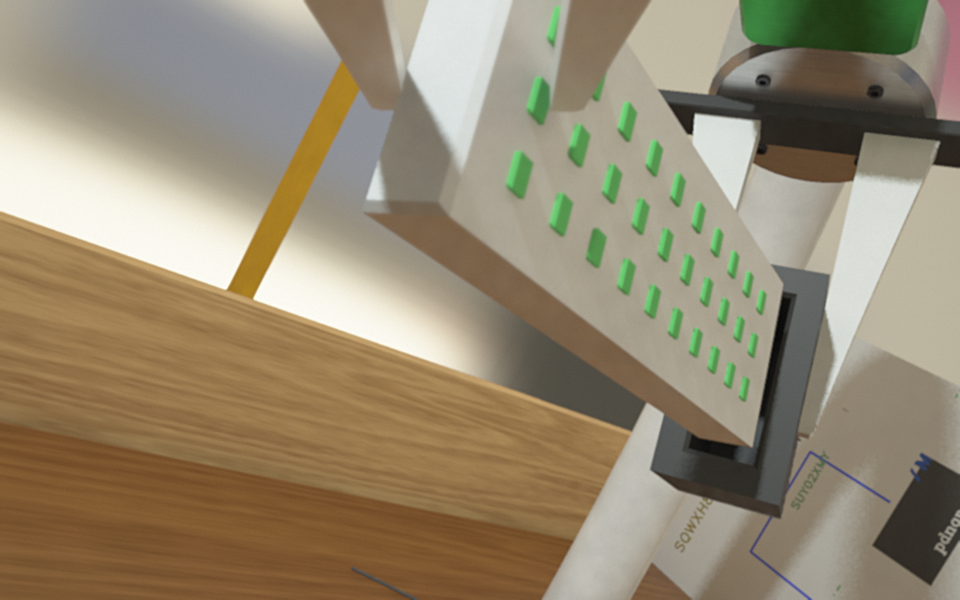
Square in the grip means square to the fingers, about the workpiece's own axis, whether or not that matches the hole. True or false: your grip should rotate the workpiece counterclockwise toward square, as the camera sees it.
True
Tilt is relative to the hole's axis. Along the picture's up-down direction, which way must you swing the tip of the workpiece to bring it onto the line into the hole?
Upward
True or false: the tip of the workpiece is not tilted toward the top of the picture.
True
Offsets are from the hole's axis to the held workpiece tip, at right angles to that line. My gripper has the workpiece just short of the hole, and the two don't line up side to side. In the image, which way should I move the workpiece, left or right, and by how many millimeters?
Left, 1.2 mm
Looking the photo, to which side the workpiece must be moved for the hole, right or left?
Left
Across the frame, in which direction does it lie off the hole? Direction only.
right
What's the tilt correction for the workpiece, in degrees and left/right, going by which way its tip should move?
12° left
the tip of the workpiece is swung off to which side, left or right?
right
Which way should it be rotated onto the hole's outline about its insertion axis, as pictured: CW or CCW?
CW
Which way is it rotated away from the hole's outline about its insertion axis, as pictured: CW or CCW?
CCW
